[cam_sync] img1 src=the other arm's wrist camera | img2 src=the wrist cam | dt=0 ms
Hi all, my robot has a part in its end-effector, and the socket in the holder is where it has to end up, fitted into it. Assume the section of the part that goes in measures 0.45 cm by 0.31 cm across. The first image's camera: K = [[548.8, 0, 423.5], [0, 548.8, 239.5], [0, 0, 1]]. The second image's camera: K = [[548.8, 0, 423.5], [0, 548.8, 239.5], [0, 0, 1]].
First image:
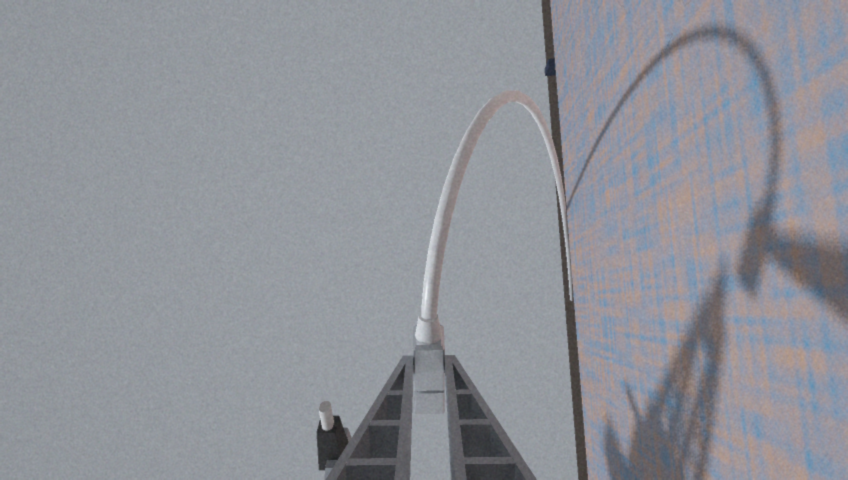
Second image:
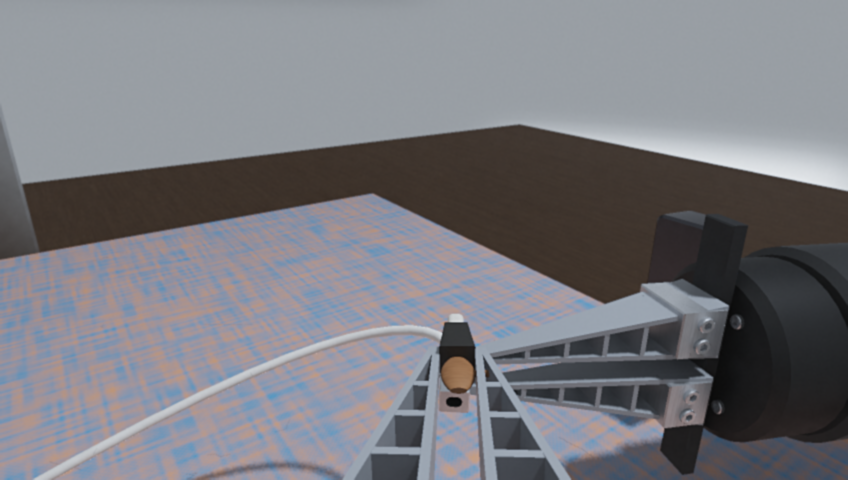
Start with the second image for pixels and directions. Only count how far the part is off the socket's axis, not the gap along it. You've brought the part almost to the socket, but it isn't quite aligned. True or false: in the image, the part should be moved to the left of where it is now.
True
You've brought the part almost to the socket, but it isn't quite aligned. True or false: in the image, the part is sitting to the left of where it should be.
False
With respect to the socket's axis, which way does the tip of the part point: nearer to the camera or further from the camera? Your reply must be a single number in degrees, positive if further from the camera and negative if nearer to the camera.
-2.0
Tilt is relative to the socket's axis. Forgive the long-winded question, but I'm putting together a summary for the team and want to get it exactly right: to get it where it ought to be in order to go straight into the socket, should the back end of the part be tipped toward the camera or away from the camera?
Toward
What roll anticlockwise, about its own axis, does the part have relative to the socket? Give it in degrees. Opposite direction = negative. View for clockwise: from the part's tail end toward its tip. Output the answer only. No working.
2.6
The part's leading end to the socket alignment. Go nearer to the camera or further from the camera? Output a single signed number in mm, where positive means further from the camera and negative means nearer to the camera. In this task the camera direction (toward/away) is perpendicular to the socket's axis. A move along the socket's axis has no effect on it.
29.5
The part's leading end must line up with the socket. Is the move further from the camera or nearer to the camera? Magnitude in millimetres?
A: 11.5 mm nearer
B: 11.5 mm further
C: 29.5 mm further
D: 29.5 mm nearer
C
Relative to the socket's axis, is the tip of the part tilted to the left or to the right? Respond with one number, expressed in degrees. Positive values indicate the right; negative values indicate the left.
-0.8
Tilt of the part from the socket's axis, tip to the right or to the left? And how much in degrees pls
left, 0.8°
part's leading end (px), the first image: (324, 406)
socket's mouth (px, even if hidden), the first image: (429, 401)
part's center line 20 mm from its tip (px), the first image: (333, 454)
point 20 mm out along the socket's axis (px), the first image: (430, 449)
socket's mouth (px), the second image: (454, 402)
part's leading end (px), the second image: (455, 318)
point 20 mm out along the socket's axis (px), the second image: (454, 445)
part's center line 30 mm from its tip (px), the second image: (458, 379)
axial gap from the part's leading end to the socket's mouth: 2.5 mm
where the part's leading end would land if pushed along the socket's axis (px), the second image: (455, 314)
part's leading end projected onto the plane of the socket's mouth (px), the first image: (323, 400)
